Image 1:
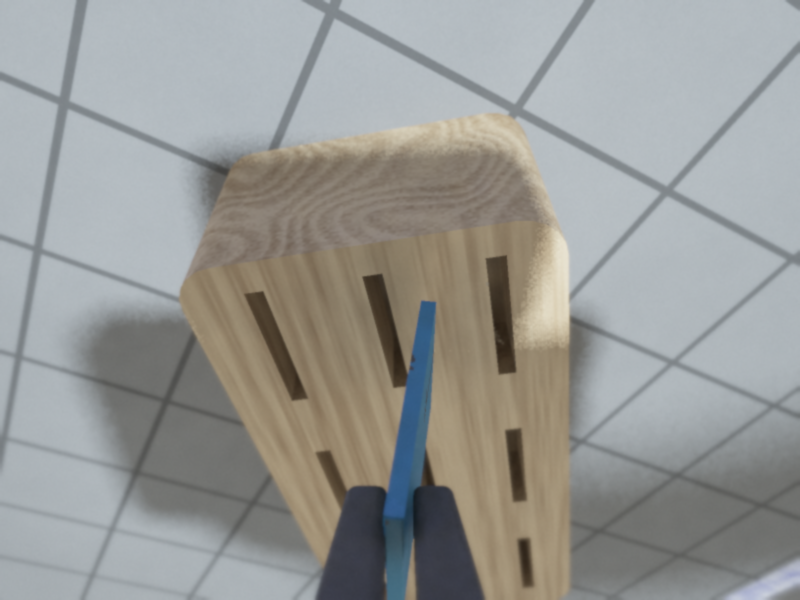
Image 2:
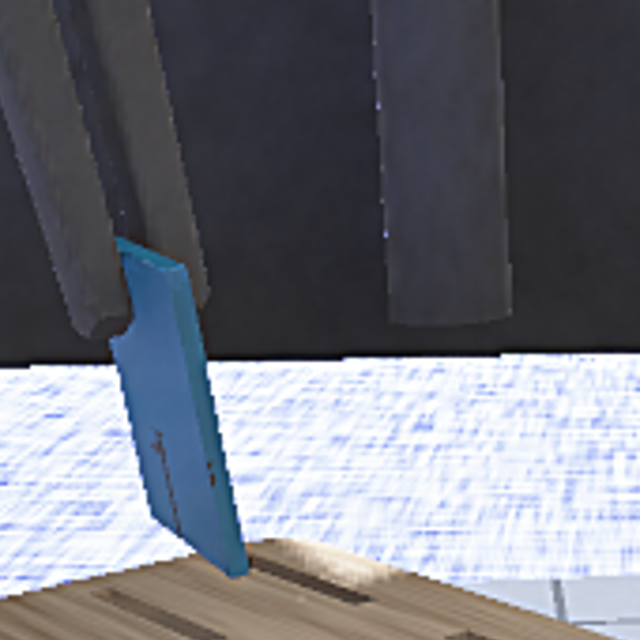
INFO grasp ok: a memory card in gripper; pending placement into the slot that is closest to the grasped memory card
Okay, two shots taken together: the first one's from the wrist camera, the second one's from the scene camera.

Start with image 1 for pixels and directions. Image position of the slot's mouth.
(388, 335)
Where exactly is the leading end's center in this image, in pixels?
(426, 357)
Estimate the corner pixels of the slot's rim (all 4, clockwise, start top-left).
(362, 276), (382, 273), (410, 386), (393, 388)
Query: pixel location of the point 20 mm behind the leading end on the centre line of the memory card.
(408, 475)
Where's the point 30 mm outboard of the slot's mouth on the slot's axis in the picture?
(386, 504)
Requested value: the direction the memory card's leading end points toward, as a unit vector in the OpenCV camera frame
[0.15, -0.68, 0.72]
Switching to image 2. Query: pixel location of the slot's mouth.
(154, 614)
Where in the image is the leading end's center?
(198, 544)
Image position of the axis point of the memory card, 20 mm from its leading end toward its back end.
(158, 364)
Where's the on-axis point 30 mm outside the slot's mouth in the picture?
(128, 328)
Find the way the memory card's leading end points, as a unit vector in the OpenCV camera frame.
[0.14, 0.91, 0.39]
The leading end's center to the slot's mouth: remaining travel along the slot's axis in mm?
6.3 mm
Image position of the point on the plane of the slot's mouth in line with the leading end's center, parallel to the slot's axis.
(203, 601)
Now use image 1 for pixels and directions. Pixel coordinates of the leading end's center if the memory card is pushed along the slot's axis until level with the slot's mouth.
(425, 329)
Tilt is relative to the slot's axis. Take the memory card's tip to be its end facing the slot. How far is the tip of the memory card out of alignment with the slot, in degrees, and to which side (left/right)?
8.8 degrees, right
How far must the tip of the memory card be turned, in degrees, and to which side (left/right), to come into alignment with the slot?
8.8 degrees, left
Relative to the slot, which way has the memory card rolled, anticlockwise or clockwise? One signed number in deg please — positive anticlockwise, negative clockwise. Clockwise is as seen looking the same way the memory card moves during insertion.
-10.2
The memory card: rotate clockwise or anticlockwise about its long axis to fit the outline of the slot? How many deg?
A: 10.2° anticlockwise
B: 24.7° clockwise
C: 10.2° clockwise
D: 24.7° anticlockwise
A
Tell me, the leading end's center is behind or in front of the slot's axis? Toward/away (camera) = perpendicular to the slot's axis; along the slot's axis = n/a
in front
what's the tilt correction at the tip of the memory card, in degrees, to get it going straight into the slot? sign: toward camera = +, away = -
-3.3°
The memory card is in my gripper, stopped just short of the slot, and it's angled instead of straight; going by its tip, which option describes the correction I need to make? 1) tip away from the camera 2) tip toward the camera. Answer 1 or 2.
1
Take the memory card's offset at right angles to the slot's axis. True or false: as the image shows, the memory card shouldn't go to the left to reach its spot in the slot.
False
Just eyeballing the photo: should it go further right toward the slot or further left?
It should go further left.
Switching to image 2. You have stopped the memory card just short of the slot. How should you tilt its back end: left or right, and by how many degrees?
Right, 7.2°
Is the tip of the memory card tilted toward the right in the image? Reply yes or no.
yes
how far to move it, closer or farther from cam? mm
closer, 3.1 mm
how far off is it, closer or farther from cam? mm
farther, 3.1 mm
